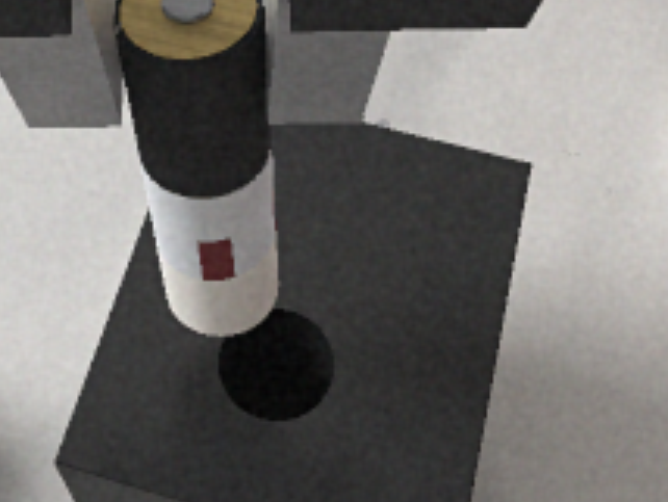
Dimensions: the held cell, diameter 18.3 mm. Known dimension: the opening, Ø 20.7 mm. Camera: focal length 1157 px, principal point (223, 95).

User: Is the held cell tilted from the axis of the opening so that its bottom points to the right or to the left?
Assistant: right

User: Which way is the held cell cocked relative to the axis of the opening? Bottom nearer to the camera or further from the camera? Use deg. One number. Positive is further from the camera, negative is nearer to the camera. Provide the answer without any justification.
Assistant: -8

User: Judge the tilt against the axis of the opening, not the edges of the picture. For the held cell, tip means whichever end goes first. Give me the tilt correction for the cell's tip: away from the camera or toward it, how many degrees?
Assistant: Away from the camera, 8°

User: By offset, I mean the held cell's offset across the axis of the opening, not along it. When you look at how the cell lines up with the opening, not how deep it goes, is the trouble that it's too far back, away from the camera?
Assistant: Yes

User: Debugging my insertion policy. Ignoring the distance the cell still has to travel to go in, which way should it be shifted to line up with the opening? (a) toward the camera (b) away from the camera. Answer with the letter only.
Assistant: a
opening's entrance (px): (276, 363)
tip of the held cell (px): (222, 286)
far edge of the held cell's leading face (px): (224, 239)
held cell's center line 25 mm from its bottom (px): (211, 198)
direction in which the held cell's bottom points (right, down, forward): [0.06, 0.64, 0.77]
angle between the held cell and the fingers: 21°
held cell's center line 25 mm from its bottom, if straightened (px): (219, 218)
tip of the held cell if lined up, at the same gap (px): (279, 313)
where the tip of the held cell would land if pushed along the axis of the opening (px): (224, 338)
